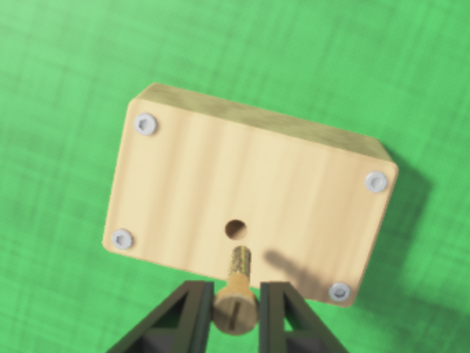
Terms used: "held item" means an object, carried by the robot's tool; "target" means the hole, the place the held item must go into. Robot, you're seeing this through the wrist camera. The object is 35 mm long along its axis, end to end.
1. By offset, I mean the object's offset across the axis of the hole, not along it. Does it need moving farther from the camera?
No.
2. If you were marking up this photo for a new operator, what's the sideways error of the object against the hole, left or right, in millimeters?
Right, 2.1 mm
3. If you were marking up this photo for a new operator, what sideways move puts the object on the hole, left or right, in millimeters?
Left, 2.1 mm
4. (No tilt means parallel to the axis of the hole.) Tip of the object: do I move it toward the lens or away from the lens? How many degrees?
Toward the lens, 4.0°
